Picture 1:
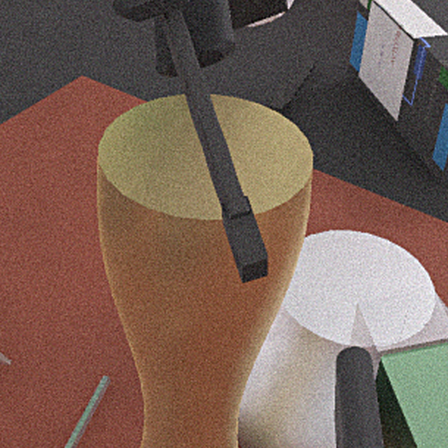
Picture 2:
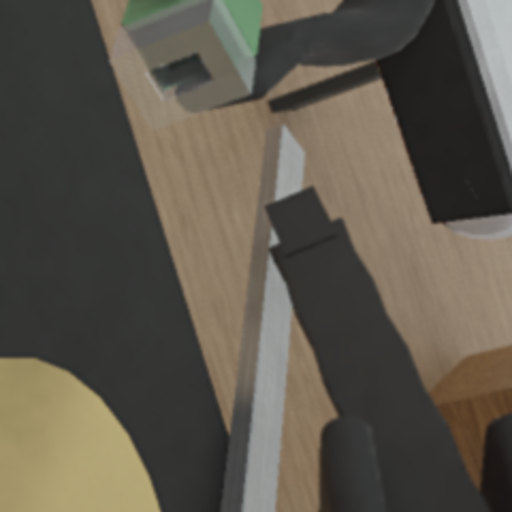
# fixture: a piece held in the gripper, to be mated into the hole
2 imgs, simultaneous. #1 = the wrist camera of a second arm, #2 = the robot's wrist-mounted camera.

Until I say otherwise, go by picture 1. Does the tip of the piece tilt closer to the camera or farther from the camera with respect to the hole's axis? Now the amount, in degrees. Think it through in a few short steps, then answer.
Tip at [255, 271]
30 mm back along its center line: [199, 102]
If it were straight, that would be at [213, 136]
The difference has a component of 43.1 px closer to the camera
At about 4.67 px/mm, that's 43.1 / 4.67 = 9.2 mm
Its back end leans asin(9.2 / 30) = 18° that way, so its tip points farther from the camera
Final answer: farther, 18 degrees
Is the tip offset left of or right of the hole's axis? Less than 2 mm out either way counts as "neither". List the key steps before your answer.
Tip at [255, 271], hole at [388, 327]
Gap along the axis ≈ 8.1 mm
Pushed straight in, it lands at [269, 317]
Its miss has a component of 107.4 px left
Scale that way ≈ 7.14 px/mm
Offset = 107.4 / 7.14 = 15.0 mm
Final answer: left
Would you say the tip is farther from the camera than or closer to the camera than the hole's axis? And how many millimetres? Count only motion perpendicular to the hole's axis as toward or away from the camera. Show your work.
Picture 1: tip at [255, 271], hole at [388, 327]
Picture 2: tip at [292, 206], hole at [179, 77]
Let g be the gap along the axis, d the offset away from picture 1's camera, and s the offset to the right in picture 1
s ≈ -15.1 mm
In picture 1 it looks 14.3 mm out along the axis: 0.85 g - 0.53 d - 0.04 s = 14.3
In picture 2 it looks 17.3 mm across the axis (right is positive): -0.94 d - 0.35 s = 17.3
Solving: g = 8.1 mm, d = -12.8 mm
Final answer: closer, 12.8 mm
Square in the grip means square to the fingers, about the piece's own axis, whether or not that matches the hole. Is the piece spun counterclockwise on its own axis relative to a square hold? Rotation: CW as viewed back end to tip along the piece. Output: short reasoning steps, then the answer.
Across its tip, its midline runs from [241, 275] to [268, 267]
Square in the fingers, that would run from [242, 276] to [268, 265]
So it's rolled about 18° counterclockwise
Final answer: yes
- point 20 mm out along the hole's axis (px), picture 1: [345, 229]
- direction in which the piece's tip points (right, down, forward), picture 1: [0.32, 0.81, -0.49]
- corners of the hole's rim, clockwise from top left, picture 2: [147, 73], [196, 54], [212, 81], [163, 99]
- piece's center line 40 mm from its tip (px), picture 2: [401, 443]
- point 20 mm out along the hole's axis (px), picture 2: [157, 173]
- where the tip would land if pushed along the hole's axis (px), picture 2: [295, 167]
